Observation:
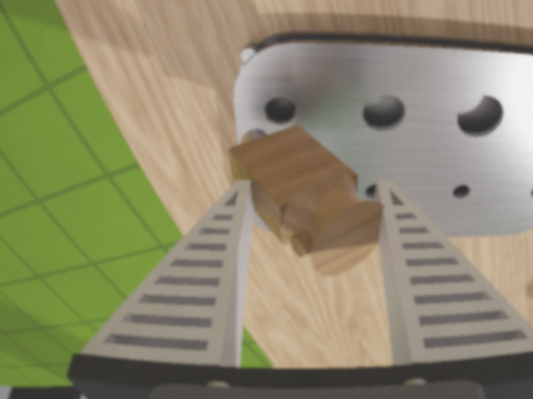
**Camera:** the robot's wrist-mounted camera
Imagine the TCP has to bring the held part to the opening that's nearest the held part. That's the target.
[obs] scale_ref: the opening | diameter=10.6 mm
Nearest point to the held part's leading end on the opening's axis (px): (278, 130)
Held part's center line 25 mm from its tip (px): (293, 182)
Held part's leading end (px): (253, 142)
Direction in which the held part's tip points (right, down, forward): [-0.59, -0.51, 0.62]
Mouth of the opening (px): (280, 111)
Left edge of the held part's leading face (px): (239, 143)
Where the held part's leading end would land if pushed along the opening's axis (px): (256, 123)
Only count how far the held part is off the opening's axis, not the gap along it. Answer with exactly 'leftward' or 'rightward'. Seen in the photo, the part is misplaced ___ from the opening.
leftward
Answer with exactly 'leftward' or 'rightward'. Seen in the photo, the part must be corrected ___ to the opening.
rightward
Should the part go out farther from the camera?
No
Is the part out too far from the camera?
Yes
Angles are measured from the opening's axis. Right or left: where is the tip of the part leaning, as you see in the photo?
left
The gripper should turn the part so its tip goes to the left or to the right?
So the tip goes to the right.
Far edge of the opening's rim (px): (278, 124)
